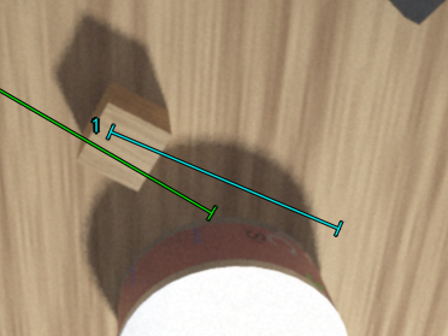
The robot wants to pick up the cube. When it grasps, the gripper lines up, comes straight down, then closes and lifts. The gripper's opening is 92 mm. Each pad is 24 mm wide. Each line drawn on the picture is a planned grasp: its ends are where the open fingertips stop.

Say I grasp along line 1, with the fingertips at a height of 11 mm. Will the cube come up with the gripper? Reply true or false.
false
